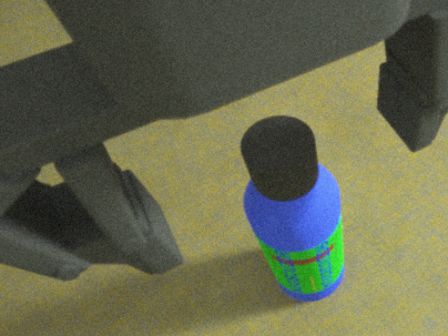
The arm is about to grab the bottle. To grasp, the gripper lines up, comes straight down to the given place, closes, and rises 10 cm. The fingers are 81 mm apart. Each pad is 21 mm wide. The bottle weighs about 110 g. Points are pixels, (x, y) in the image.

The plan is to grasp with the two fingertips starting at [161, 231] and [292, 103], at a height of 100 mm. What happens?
It slips out as the fingers close.
